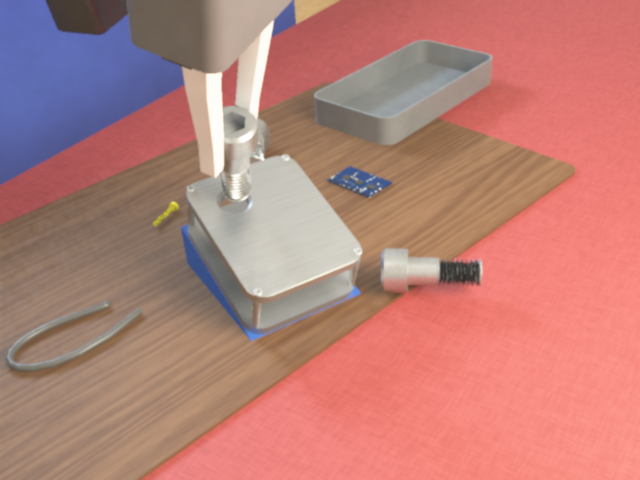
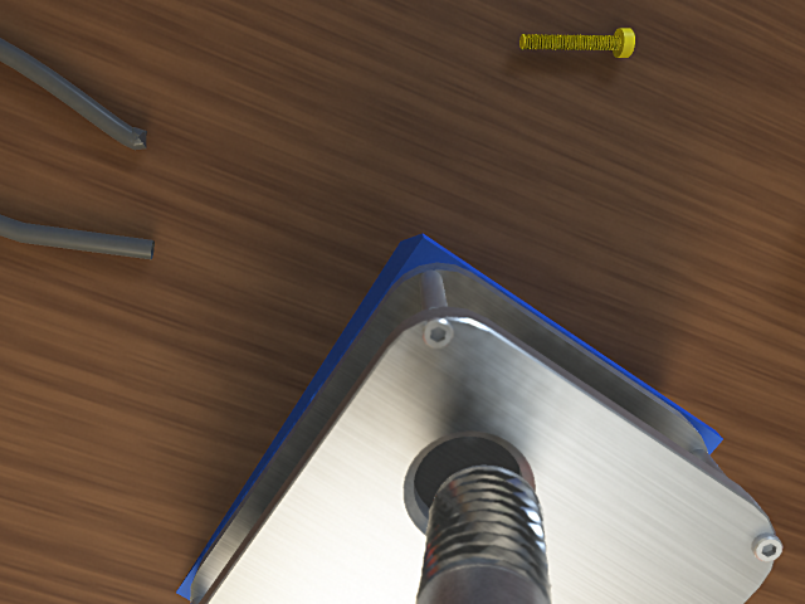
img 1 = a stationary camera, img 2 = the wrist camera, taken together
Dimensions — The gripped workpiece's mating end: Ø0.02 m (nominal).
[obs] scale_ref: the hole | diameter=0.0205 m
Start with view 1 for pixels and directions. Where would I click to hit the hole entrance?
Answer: x=234, y=200
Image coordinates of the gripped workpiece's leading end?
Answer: x=236, y=191
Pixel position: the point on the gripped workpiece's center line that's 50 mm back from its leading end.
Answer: x=233, y=142
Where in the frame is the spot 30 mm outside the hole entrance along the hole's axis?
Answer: x=235, y=169
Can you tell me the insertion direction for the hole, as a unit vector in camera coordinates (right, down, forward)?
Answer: [-0.10, 0.65, 0.76]
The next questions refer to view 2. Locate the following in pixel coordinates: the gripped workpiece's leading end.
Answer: x=486, y=513
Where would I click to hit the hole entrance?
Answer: x=469, y=491
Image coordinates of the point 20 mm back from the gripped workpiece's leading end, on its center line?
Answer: x=484, y=582
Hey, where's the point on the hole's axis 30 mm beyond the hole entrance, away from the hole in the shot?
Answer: x=485, y=594
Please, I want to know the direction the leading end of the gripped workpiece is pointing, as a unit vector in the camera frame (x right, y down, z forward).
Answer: [0.12, -0.28, 0.95]
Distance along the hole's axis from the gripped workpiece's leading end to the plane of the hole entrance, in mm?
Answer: 7.5 mm
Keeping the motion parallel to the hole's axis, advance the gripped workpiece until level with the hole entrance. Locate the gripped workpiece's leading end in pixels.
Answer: x=482, y=491
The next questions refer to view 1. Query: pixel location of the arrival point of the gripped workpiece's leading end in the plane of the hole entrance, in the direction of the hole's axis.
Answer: x=236, y=198
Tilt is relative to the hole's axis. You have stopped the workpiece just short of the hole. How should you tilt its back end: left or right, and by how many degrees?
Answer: Right, 3.3°
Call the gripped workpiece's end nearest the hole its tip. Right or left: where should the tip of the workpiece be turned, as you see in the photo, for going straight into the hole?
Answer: left
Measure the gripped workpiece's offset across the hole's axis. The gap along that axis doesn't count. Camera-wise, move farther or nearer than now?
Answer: Nearer
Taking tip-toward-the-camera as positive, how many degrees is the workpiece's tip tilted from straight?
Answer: -5.9 degrees
